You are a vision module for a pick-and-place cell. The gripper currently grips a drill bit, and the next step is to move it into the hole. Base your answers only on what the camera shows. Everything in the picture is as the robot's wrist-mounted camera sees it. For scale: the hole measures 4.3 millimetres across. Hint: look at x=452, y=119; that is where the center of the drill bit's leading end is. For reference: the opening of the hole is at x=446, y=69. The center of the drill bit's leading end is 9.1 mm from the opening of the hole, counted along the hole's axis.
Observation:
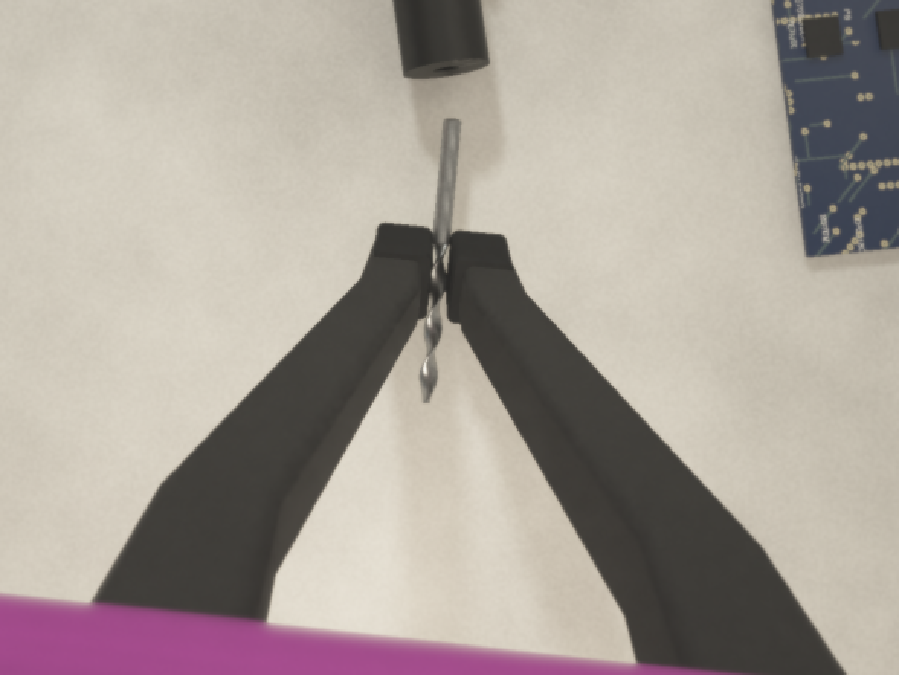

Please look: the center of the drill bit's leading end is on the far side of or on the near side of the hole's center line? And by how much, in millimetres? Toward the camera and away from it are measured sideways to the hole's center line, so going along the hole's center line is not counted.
2.4 mm to the far side

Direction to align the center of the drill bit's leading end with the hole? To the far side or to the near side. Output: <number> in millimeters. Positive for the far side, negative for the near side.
-2.4

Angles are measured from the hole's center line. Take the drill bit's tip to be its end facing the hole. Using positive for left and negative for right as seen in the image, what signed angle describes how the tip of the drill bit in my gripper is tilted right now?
-13.4°

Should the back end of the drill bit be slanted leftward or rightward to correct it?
It should be slanted rightward.

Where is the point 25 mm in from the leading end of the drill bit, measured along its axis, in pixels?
x=440, y=252

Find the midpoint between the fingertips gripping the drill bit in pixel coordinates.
x=438, y=259

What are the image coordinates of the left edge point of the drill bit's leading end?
x=443, y=118

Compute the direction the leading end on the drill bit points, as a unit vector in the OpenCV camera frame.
[0.10, -0.99, 0.09]

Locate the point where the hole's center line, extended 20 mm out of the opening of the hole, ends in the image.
x=462, y=175

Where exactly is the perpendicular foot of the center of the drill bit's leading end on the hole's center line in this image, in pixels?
x=453, y=117

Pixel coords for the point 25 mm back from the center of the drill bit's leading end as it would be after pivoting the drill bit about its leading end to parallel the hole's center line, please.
x=471, y=251

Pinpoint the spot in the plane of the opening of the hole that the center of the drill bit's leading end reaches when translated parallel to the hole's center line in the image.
x=445, y=71
